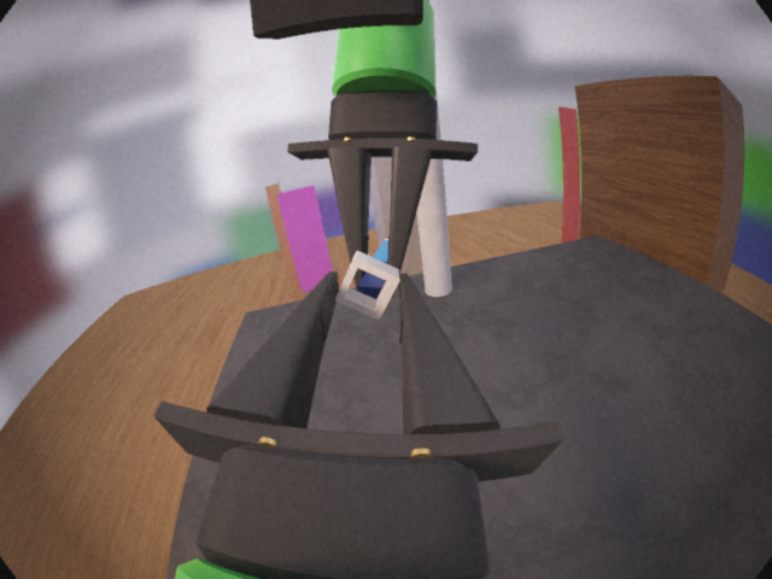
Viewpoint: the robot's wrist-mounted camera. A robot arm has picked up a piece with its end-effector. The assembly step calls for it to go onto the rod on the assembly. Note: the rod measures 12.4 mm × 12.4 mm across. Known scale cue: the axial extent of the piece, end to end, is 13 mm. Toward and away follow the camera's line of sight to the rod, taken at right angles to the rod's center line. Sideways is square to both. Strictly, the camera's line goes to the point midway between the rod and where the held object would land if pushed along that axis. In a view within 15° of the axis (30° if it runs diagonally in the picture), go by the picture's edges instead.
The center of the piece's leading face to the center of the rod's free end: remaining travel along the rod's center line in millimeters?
1.5 mm
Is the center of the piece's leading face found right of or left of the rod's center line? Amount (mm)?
4.5 mm left
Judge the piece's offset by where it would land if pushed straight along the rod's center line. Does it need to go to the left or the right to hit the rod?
right
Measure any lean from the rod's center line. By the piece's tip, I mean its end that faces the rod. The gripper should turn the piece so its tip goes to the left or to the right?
So the tip goes to the right.
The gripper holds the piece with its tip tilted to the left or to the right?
The tip is tilted to the left.
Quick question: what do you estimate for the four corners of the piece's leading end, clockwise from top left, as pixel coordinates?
(356, 250), (399, 269), (380, 307), (339, 290)
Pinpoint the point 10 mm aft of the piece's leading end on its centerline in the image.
(367, 287)
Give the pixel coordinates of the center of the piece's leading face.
(368, 280)
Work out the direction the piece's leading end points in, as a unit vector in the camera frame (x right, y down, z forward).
[0.01, -0.37, 0.93]
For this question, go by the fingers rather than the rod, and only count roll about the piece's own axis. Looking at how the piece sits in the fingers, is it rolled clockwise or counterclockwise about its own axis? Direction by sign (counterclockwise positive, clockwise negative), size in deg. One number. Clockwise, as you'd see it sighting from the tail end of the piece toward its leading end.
-24.2
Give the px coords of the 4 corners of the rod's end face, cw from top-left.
(357, 286), (382, 287), (381, 311), (357, 310)
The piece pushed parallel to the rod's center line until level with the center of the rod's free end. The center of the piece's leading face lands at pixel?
(369, 279)
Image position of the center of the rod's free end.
(369, 299)
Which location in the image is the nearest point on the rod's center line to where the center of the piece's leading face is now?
(368, 300)
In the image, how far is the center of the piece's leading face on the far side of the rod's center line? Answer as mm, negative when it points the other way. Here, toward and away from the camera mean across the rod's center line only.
-9.1
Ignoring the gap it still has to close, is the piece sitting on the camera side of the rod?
Yes
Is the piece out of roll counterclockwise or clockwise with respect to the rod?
clockwise
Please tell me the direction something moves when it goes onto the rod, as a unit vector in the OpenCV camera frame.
[0.11, -0.31, 0.95]
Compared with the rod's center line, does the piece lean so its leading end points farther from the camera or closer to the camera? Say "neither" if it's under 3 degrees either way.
neither
